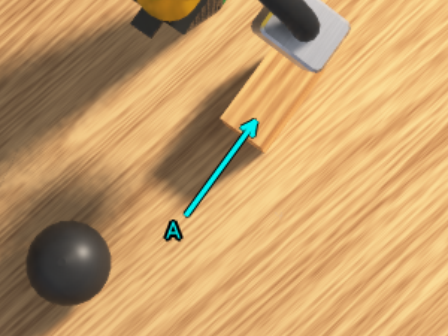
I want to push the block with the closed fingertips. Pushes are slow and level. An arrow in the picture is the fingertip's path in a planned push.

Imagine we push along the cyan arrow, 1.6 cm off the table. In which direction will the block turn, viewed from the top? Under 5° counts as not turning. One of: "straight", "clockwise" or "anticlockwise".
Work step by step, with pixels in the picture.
The push goes from (186, 214) to (254, 122).
In the picture, it goes mostly up.
The center of mass is at (273, 94).
The push's line passes through the center of mass.
Pushing up, through the center of mass, slides it with almost no turn.
Answer: straight
